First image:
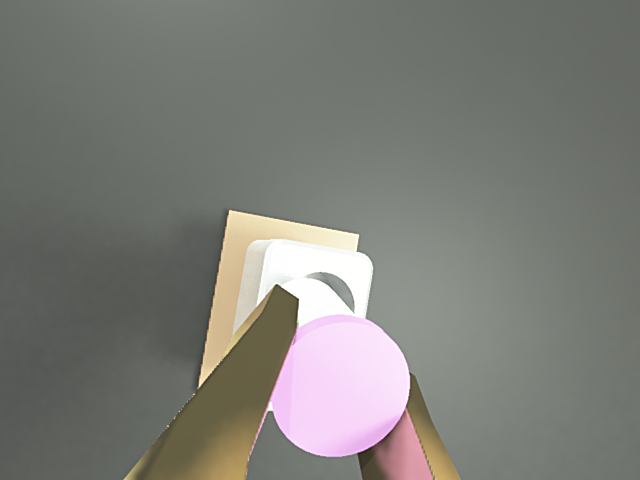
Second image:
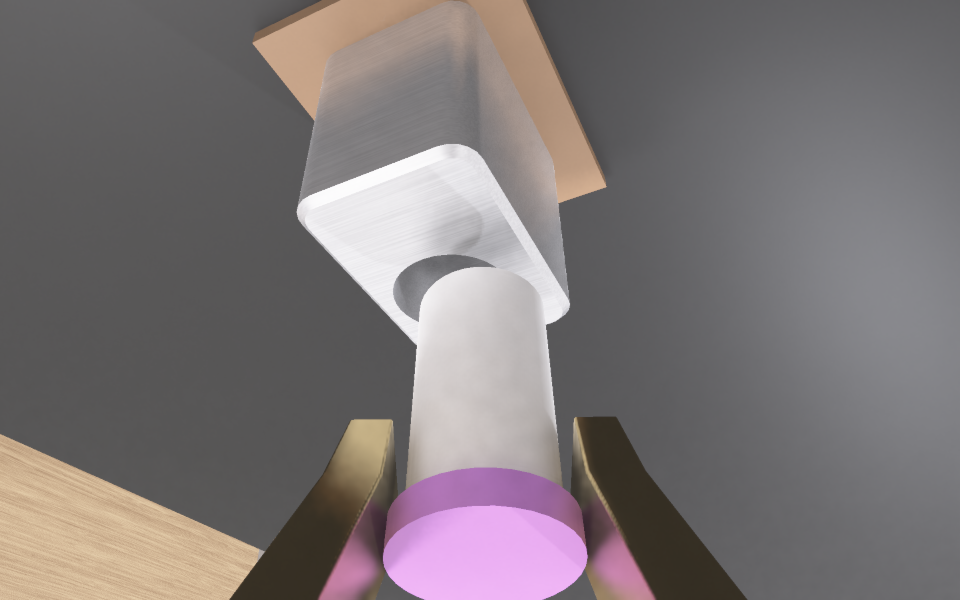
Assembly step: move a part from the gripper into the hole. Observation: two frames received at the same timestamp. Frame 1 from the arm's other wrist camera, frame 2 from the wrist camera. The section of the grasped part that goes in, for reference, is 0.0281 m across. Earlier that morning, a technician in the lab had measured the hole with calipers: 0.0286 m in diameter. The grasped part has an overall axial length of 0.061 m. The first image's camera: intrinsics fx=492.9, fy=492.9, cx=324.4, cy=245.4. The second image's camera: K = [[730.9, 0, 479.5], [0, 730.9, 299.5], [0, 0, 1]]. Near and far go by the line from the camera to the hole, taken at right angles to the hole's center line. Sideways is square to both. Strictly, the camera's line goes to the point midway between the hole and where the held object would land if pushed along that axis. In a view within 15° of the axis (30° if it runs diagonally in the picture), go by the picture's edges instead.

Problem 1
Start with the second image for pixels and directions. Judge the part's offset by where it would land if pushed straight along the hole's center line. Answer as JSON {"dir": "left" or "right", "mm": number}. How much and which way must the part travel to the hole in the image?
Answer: {"dir": "left", "mm": 7.0}
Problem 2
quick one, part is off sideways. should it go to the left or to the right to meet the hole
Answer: to the left
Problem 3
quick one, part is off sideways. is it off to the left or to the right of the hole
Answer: to the right
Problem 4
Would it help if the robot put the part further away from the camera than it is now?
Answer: Yes
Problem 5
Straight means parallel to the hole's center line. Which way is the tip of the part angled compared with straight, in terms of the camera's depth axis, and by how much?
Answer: Away from the camera, 10°
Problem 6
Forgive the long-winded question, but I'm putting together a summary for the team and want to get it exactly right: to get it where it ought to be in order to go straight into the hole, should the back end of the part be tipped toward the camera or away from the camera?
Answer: Away
